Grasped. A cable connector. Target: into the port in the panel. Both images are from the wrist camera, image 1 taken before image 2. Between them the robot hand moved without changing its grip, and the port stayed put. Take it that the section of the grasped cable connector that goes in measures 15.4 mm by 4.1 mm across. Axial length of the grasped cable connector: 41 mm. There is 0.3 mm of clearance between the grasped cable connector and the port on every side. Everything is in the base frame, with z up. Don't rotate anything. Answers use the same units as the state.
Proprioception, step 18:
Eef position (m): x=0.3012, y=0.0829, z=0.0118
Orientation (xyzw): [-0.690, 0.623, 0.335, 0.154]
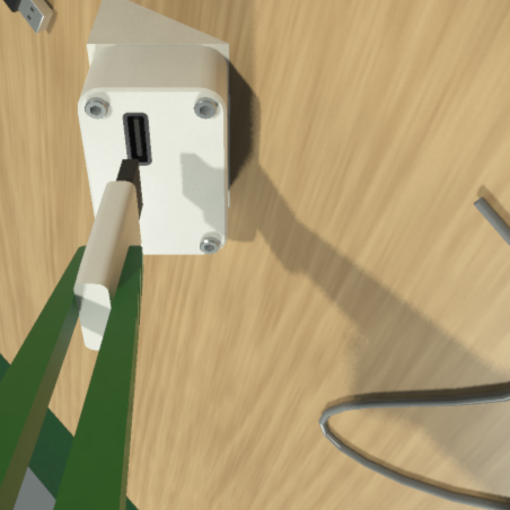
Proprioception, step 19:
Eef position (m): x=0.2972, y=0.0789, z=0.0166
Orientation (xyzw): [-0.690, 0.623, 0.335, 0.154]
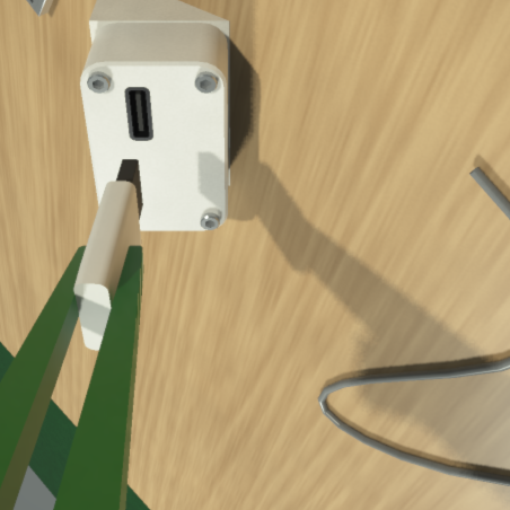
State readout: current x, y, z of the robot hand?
x=0.2972, y=0.0789, z=0.0166

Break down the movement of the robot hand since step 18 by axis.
x=-0.0040, y=-0.0040, z=0.0048
